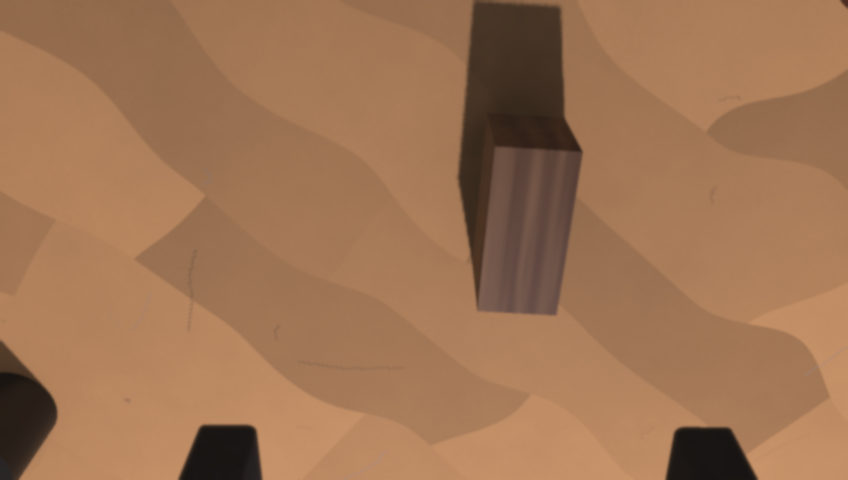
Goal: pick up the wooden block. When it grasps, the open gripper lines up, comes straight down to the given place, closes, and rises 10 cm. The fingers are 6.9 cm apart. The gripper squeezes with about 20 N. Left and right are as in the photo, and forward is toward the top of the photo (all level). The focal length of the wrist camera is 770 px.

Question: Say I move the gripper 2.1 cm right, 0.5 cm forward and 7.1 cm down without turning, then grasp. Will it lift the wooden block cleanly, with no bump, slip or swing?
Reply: Yes

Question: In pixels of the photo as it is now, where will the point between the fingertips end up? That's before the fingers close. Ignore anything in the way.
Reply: (538, 240)

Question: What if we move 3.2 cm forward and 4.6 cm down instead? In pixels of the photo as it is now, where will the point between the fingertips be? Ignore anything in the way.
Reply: (458, 174)

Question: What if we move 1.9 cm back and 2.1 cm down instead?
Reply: (457, 453)

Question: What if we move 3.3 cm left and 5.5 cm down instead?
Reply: (313, 289)
